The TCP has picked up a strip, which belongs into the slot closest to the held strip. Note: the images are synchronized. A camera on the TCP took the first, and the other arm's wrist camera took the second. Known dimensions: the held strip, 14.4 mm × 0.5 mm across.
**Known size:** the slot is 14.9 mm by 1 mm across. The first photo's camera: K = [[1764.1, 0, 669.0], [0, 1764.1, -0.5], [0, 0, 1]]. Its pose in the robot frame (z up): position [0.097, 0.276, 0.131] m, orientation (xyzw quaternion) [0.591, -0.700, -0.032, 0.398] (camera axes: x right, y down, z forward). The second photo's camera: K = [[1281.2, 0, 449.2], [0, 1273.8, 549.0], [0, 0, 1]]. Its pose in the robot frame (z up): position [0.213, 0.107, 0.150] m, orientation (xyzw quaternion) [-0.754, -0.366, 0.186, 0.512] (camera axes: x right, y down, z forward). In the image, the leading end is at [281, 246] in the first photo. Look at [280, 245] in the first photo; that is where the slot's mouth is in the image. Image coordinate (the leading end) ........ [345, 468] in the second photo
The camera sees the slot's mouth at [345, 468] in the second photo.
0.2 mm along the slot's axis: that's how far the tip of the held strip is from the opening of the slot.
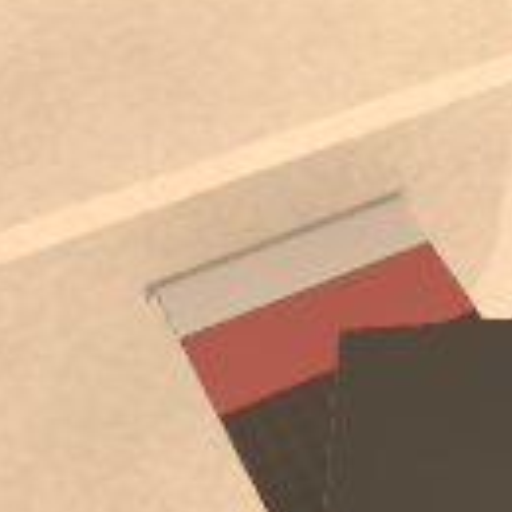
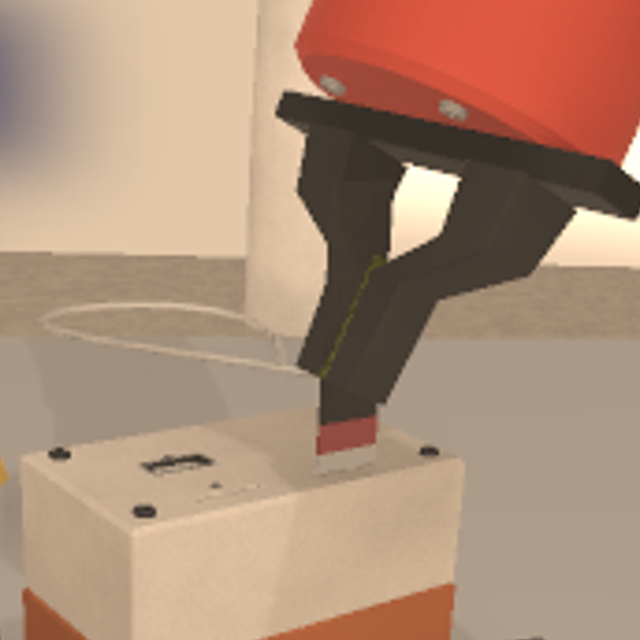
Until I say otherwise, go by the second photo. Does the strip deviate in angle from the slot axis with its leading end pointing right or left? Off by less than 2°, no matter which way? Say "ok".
ok

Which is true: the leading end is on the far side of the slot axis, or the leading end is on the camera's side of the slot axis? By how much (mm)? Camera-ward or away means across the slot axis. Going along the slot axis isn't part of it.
0.0 mm

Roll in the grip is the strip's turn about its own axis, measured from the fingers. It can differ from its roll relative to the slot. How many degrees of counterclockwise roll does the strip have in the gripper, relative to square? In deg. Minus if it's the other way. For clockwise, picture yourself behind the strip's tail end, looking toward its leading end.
0

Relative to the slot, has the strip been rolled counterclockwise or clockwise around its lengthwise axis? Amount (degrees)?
0°

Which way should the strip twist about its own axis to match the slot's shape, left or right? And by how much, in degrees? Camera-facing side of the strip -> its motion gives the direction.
0°
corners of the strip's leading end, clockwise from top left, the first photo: [156, 289], [397, 198], [398, 205], [158, 296]
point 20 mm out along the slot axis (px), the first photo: [433, 497]
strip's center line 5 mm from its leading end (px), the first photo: [315, 302]
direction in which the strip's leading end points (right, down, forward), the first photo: [-0.52, -0.52, 0.68]
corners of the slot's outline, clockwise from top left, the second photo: [313, 474], [372, 461], [376, 463], [316, 475]
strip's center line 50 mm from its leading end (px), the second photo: [361, 213]
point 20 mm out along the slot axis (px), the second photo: [351, 372]
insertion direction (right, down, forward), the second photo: [-0.09, 0.91, 0.41]
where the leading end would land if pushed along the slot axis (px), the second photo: [345, 468]
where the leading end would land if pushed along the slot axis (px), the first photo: [280, 244]
